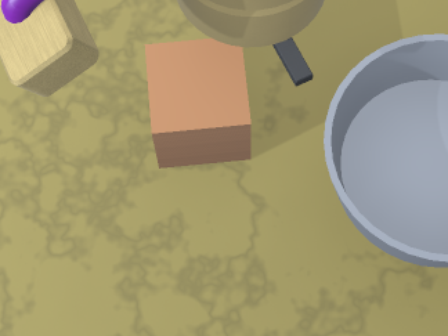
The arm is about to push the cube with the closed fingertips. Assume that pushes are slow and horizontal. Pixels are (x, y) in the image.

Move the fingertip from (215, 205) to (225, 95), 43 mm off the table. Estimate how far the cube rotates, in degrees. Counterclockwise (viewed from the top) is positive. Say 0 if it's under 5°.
31
